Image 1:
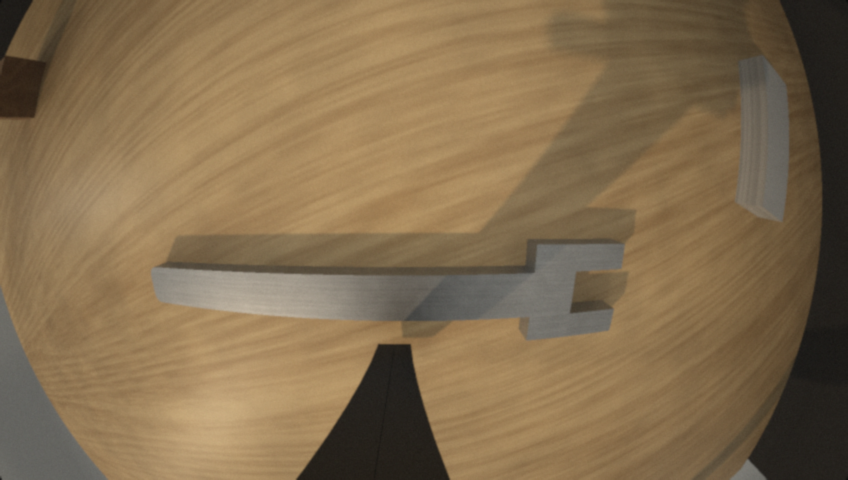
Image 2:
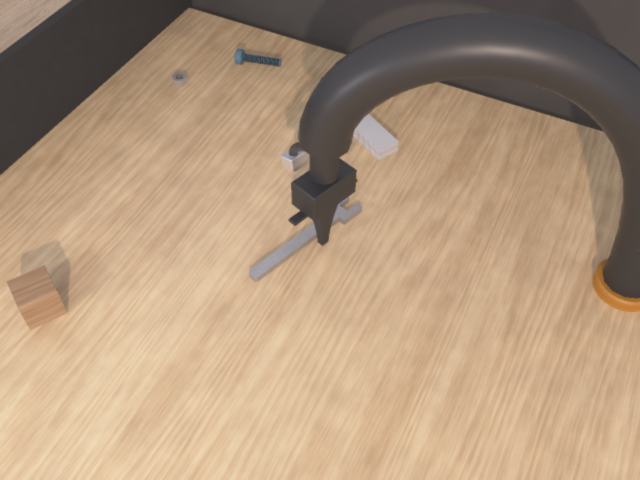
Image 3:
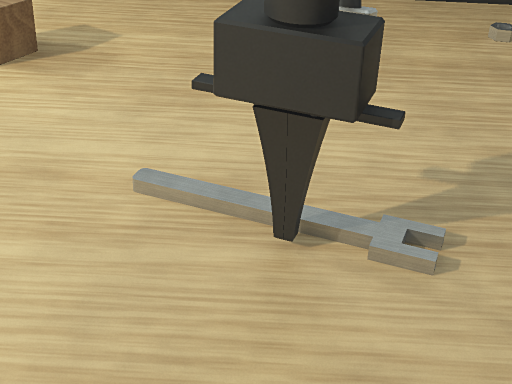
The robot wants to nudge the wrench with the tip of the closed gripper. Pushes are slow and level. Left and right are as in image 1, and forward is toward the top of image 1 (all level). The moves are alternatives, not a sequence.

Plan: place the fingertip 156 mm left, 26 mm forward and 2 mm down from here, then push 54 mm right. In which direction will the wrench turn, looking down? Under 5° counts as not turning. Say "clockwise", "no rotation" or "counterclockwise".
no rotation

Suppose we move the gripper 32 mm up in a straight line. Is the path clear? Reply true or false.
true

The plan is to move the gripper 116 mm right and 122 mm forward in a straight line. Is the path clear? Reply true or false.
false
